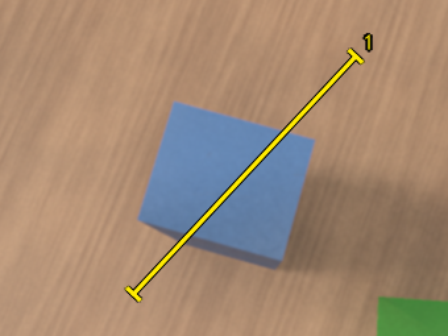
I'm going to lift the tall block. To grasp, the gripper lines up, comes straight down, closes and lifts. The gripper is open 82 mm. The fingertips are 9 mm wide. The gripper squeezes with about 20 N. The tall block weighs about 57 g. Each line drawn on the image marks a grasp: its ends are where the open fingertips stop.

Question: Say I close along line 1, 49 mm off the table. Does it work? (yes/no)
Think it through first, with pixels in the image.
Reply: Open fingertips: [133, 294] and [355, 56]
Way in: clear.
The fingers overlap it by 34 mm from their tips.
Width at the pads: 34 mm
Once gripped, the pads press on it head-on.
Weight: about 57 g
Center of mass: [235, 203], 2 mm horizontally from the middle of where it's gripped
The pads can hold that.
Answer: yes
